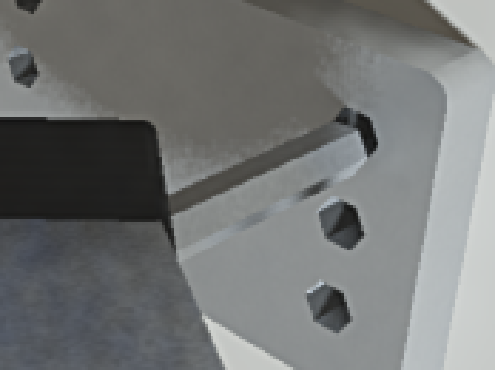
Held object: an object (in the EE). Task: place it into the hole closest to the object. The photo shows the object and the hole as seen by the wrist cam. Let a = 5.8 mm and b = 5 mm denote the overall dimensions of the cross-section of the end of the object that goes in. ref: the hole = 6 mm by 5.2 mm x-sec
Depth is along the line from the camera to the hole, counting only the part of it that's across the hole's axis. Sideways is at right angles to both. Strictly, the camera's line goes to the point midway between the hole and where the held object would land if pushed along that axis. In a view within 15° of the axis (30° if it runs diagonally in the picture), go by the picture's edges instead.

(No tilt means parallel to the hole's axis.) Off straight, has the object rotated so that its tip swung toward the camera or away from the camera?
Away from the camera
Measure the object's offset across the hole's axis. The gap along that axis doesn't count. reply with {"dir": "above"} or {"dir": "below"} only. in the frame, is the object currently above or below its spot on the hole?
{"dir": "below"}
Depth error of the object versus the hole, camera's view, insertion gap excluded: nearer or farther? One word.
farther
